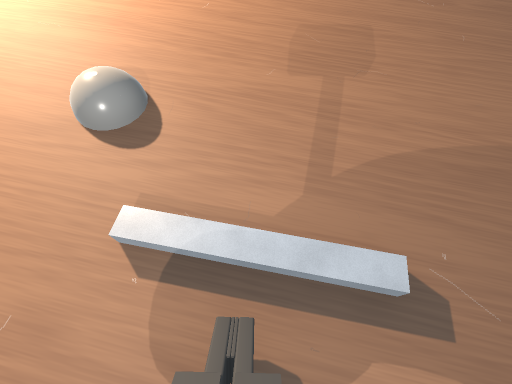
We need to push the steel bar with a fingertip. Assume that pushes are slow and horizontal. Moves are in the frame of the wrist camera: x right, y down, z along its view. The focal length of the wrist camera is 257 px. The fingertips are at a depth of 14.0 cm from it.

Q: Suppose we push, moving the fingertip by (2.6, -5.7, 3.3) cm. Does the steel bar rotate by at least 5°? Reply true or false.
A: true

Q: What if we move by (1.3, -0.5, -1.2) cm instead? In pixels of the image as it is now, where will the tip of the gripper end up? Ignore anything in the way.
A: (258, 333)

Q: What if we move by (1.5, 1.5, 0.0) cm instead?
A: (263, 356)

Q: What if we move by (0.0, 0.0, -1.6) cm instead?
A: (232, 347)

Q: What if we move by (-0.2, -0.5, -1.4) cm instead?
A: (229, 334)

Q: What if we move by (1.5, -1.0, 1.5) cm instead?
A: (263, 299)
